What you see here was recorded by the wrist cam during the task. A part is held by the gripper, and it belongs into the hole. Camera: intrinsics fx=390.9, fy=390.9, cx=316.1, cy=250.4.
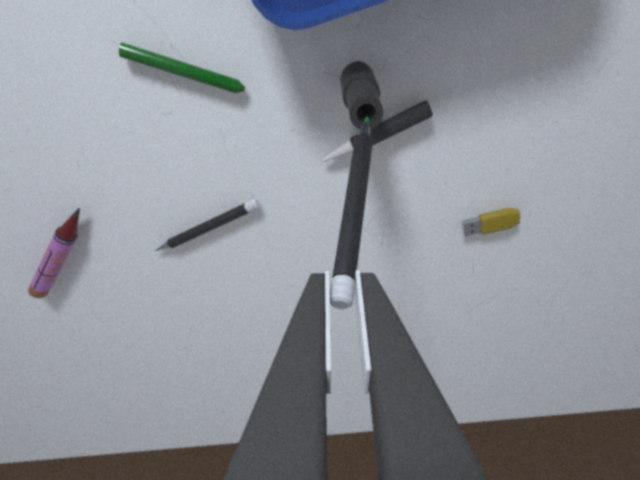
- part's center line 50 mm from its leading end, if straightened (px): [380, 166]
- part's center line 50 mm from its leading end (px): [354, 202]

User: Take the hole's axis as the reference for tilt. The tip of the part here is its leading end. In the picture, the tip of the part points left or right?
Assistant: right
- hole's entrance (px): [366, 113]
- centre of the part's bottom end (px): [367, 117]
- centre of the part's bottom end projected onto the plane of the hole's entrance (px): [366, 113]

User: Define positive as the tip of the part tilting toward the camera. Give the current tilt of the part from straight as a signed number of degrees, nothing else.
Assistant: 15

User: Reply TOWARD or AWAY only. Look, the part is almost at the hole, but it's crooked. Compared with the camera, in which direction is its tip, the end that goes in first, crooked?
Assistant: TOWARD
